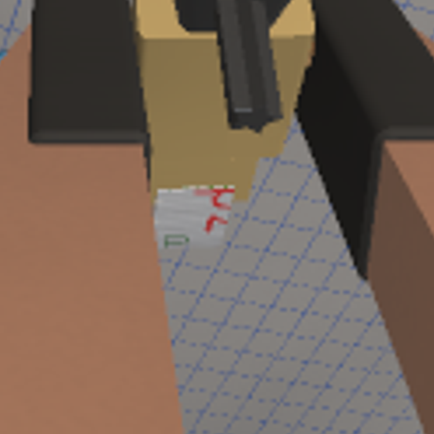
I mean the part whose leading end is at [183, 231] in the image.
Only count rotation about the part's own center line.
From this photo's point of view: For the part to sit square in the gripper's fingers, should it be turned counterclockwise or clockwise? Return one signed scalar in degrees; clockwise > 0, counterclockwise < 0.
2
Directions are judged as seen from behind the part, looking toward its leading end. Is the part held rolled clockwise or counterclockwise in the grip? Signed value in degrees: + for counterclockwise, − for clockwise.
2
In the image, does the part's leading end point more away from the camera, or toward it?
away
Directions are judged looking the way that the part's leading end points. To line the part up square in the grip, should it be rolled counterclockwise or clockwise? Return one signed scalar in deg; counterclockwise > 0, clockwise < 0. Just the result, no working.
-2
